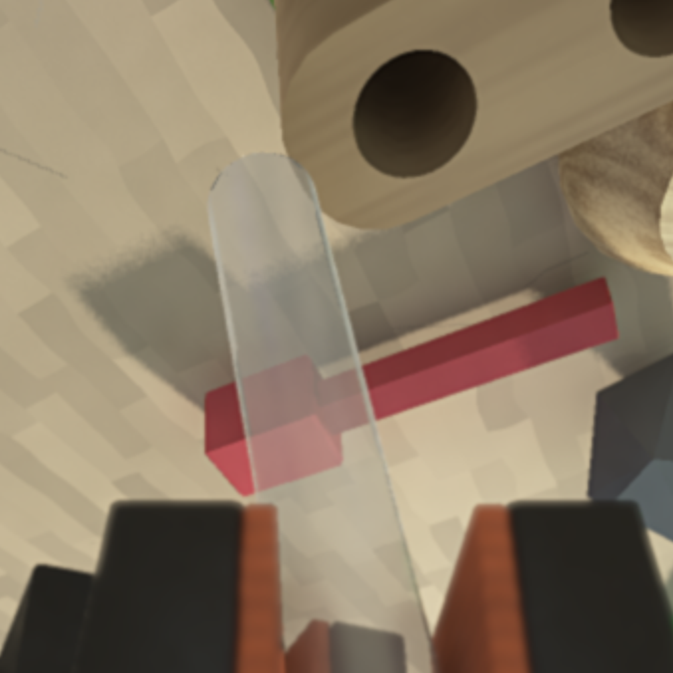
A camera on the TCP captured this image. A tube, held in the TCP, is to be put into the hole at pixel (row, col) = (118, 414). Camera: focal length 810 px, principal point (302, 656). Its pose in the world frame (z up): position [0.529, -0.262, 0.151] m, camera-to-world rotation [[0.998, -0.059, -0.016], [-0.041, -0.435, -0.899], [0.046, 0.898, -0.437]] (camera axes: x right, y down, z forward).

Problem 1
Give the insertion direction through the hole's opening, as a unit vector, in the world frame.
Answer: [0.00, 0.00, -1.00]

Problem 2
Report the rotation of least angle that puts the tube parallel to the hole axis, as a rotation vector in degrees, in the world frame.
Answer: [-1, -7, 0]

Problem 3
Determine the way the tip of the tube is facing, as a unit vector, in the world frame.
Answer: [-0.12, 0.02, -0.99]

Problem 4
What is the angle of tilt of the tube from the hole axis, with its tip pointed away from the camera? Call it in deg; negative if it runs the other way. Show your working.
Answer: If it were straight, the tube would be seen about 35° from end-on
It's seen about 36° from end-on
Its rear end leans 36 - 35 = 1° farther from the camera, so its tip points closer to the camera
Answer: -1

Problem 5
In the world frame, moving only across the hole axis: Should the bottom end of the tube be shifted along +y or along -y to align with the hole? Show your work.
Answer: Move right ≈ 18.7 mm, along [0.99, 0.10, 0.00]
Move farther from the camera ≈ 0.4 mm, along [0.10, -0.99, 0.00]
y: 18.7 × 0.1 + 0.4 × -0.99 = 1.5 mm
Answer: +y
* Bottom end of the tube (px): (261, 201)
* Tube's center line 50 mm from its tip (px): (340, 570)
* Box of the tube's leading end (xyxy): [212, 152, 309, 244]
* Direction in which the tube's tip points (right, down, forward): [-0.16, -0.89, 0.42]
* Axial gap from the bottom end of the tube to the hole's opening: 10.9 mm
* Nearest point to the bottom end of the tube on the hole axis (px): (424, 176)
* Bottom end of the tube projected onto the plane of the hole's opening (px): (258, 142)
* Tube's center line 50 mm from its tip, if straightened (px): (274, 571)
